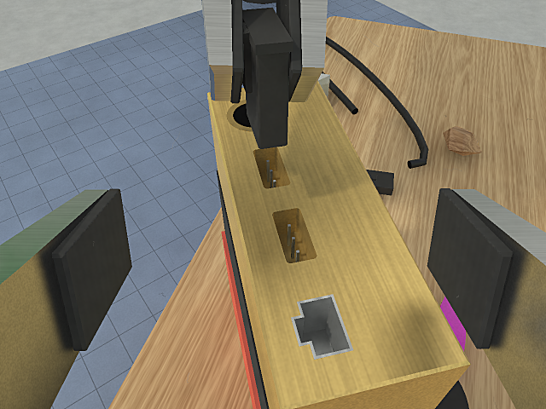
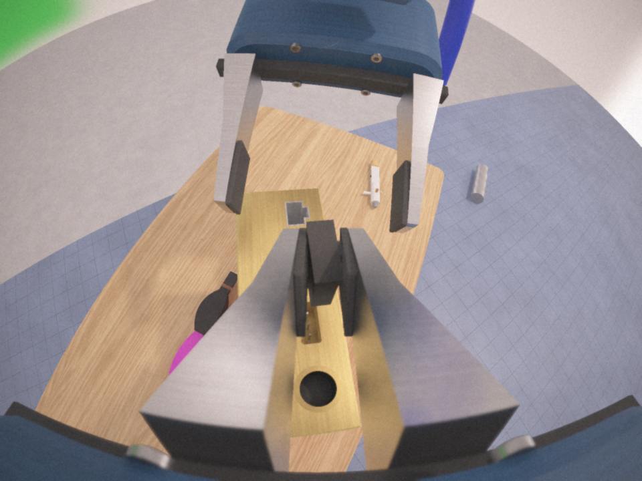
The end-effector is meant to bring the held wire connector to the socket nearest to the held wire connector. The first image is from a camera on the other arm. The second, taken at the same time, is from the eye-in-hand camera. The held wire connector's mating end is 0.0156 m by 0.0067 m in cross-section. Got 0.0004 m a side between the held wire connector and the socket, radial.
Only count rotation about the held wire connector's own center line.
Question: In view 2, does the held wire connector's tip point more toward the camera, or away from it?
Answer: away
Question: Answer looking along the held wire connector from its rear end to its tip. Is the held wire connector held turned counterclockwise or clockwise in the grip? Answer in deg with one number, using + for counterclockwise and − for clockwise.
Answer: 8
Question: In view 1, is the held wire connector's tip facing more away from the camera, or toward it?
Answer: away
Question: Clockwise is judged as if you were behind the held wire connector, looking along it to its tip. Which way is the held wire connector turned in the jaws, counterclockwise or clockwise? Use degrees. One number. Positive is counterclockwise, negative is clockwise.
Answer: 8
